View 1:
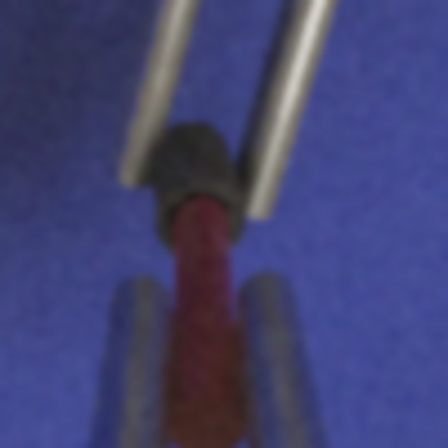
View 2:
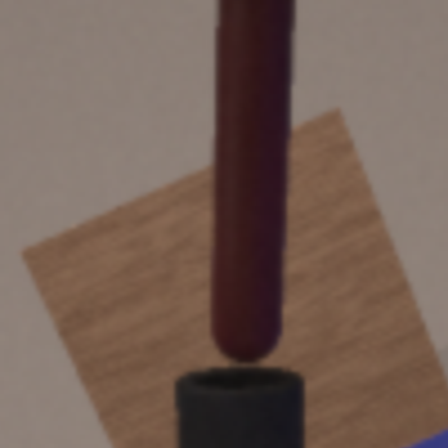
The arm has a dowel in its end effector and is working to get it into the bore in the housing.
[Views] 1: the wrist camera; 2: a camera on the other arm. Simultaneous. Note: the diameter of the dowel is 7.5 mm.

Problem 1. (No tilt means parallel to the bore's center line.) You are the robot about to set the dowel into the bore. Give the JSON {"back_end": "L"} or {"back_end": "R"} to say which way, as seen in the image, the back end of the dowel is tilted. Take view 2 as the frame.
{"back_end": "R"}
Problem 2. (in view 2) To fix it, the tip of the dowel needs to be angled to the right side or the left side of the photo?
It needs to be angled to the right side.
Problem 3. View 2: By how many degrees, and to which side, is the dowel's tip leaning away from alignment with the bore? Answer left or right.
3 degrees, left
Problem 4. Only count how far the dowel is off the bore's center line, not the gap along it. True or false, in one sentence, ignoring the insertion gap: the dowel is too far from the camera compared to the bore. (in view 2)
False, it is not too far from the camera.
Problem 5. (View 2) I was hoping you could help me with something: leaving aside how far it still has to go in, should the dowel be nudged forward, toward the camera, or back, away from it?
back
